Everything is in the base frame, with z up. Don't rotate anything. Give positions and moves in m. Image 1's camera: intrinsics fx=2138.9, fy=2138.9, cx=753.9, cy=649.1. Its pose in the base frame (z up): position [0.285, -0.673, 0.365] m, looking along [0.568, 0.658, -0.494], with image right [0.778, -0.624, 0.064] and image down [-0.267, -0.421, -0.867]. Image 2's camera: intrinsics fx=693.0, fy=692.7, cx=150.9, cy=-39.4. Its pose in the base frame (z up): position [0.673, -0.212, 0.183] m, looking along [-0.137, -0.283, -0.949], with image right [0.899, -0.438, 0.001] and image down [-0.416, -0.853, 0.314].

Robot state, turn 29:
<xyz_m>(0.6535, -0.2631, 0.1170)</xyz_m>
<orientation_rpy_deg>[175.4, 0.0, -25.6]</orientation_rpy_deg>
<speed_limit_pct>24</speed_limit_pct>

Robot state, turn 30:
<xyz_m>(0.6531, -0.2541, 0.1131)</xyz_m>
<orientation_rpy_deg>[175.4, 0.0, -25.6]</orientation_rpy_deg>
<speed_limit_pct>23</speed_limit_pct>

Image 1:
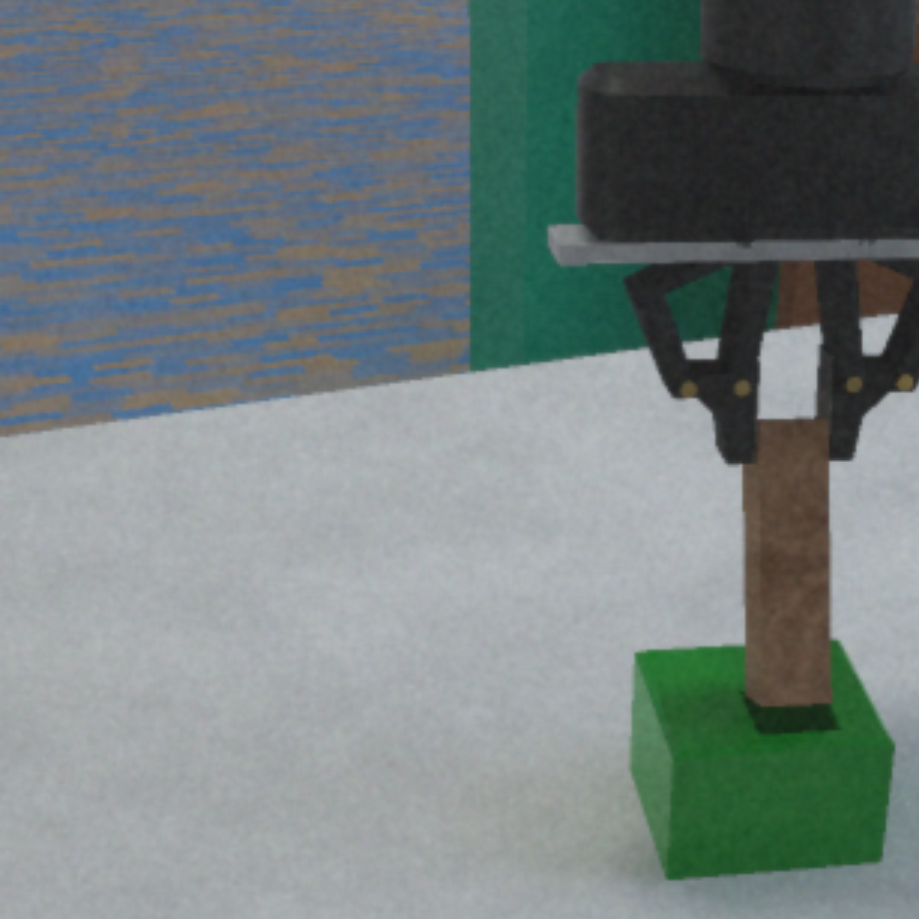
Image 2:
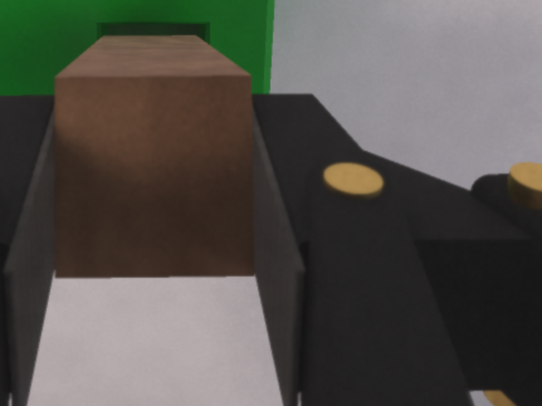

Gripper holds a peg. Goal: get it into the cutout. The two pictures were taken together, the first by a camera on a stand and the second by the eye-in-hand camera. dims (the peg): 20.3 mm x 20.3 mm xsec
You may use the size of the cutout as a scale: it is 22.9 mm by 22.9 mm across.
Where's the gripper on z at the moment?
0.1131
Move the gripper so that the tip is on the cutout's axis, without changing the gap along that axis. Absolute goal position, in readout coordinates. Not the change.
(0.6539, -0.2543, 0.1131)
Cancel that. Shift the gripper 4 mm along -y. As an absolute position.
(0.6531, -0.2581, 0.1131)
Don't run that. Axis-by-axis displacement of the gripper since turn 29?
(-0.0004, 0.0090, -0.0039)
